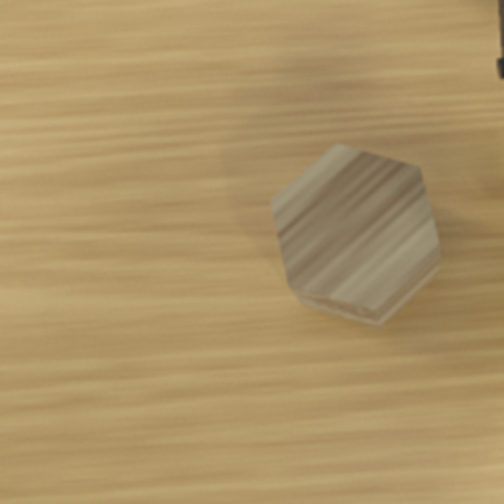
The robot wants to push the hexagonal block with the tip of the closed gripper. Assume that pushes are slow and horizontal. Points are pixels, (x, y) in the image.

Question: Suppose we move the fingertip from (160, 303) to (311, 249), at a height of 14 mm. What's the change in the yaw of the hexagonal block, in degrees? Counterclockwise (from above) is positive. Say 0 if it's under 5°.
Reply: 0

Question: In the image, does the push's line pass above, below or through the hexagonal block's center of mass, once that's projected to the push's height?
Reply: Through it
